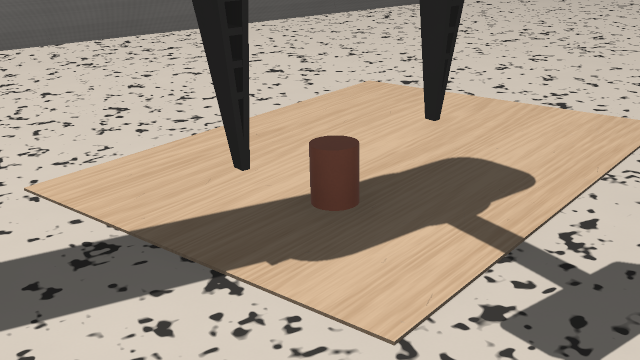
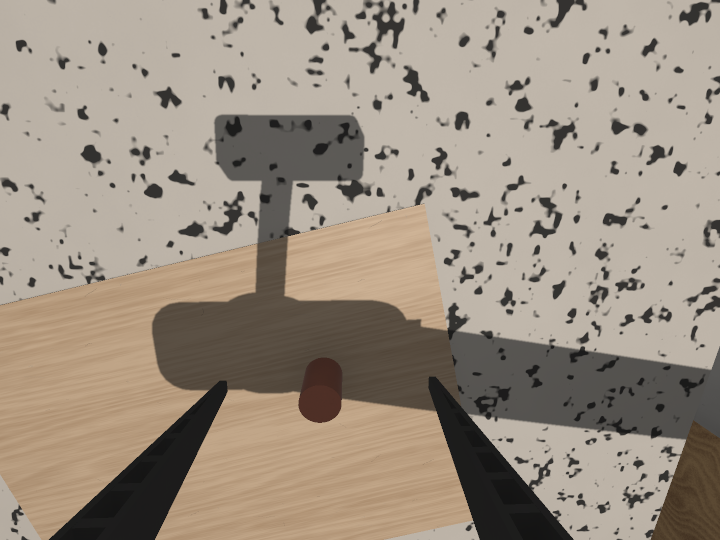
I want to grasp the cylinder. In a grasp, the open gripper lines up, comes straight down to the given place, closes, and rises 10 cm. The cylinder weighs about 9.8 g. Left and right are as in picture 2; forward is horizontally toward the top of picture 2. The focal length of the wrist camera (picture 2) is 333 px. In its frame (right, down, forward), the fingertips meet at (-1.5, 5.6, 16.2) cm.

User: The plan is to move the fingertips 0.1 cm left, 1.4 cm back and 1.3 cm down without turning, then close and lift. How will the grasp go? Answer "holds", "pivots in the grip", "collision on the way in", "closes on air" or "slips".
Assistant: holds

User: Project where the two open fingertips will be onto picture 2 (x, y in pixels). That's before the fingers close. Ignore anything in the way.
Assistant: (235, 394) and (419, 390)

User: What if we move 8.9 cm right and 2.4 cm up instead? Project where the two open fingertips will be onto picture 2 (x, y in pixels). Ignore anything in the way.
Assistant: (419, 414) and (644, 409)

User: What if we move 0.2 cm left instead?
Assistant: (222, 386) and (424, 382)
